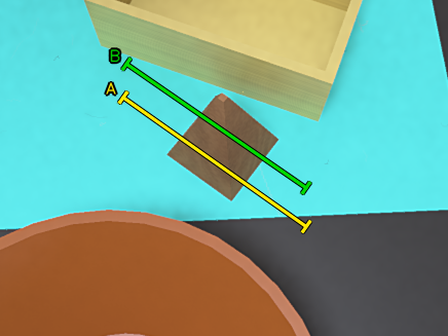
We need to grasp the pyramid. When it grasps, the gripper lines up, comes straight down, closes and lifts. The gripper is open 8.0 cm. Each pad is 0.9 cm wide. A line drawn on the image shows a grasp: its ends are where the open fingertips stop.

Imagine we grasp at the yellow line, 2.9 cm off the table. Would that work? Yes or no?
No
